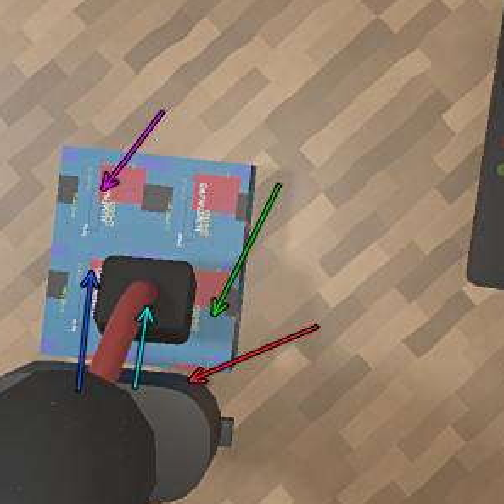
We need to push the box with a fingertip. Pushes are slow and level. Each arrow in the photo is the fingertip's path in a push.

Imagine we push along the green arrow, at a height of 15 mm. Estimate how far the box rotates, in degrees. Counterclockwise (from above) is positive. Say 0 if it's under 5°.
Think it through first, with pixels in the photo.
The push goes from (278, 185) to (214, 314).
In the photo, it goes mostly down.
The center of mass is at (151, 257).
The push's line passes right of the center of mass.
Pushing down, right of the center of mass, turns it clockwise.
Answer: -12
